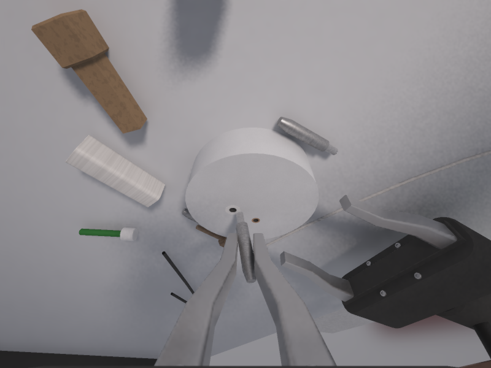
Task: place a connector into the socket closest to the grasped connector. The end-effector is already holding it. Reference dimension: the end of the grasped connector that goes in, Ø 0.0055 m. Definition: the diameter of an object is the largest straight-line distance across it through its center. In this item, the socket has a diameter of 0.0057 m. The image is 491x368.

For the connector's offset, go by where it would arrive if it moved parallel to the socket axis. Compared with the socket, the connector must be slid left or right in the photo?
Left
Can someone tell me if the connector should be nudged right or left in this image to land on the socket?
It should be nudged left.
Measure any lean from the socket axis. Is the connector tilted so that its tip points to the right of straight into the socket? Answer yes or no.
no
